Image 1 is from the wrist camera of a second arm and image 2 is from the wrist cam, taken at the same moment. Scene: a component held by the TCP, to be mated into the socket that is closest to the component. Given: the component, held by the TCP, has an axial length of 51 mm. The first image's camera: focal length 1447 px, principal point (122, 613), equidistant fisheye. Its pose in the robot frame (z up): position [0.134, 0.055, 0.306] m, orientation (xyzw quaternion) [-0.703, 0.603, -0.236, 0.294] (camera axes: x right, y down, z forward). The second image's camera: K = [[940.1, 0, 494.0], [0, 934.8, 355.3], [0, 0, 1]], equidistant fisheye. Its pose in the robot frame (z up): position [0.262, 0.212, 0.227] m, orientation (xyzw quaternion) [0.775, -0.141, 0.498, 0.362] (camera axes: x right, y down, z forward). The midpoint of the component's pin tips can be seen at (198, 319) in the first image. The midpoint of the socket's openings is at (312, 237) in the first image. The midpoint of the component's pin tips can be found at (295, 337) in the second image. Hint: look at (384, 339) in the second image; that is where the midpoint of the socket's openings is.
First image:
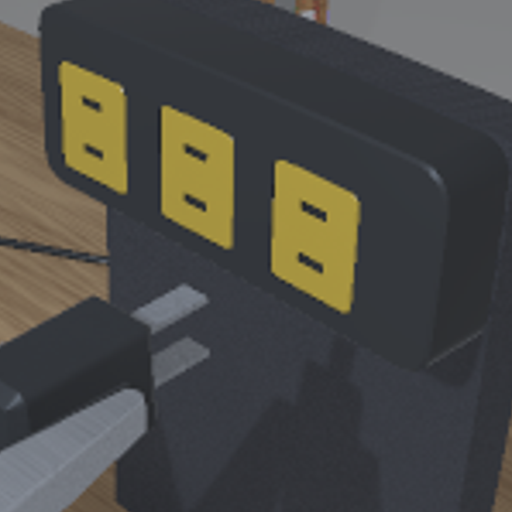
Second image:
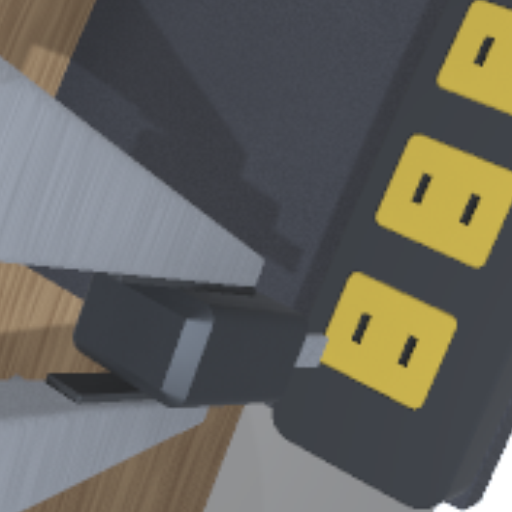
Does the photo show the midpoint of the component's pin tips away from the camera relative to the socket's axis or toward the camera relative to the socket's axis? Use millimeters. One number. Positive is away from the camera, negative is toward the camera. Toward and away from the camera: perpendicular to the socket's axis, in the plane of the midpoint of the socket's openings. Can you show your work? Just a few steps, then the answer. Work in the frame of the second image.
The second image: tip at (295, 337), socket at (384, 339)
The first image: tip at (198, 319), socket at (312, 237)
Let g be the gap along the axis, d the offset away from the second image's camera, and s the offset downward in the second image
s ≈ 0.2 mm
In the second image it looks 17.5 mm out along the axis: 0.38 g + 0.92 d = 17.5
In the first image it looks 27.1 mm out along the axis: 0.76 g + 0.21 d - 0.62 s = 27.1
Solving: g = 34.5 mm, d = 4.8 mm
Final answer: 4.8
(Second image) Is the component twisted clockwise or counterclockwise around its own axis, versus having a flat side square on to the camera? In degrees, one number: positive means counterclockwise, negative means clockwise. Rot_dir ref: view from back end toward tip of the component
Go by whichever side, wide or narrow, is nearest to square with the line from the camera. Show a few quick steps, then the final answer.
Across its tip, its midline runs from (289, 352) to (301, 323)
Square to the camera, that would run from (294, 353) to (296, 322)
So it's rolled about 21° clockwise
Final answer: -21
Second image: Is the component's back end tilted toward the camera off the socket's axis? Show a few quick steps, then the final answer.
If it were straight, the component would be seen about 28° from end-on
It's seen about 30° from end-on
Its back end leans 30 - 28 = 2° away from the camera, so its tip points toward the camera
Final answer: no
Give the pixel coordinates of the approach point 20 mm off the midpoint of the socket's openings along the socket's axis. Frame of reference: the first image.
(244, 270)
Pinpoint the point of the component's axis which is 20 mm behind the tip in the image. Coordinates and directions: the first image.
(121, 363)
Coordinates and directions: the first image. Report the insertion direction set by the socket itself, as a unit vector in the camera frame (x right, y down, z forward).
[0.75, -0.48, 0.45]
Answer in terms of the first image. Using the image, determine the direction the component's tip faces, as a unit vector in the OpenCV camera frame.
[0.75, -0.52, 0.42]
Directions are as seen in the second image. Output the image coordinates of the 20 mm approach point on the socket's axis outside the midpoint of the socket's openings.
(347, 338)
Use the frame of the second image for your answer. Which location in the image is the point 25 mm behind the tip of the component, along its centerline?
(223, 333)
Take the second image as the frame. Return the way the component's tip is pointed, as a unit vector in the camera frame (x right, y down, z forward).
[0.31, 0.01, 0.95]
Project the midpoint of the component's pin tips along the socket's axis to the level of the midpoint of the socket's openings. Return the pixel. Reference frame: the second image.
(365, 339)
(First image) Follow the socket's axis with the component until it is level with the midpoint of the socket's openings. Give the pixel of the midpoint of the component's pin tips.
(318, 258)
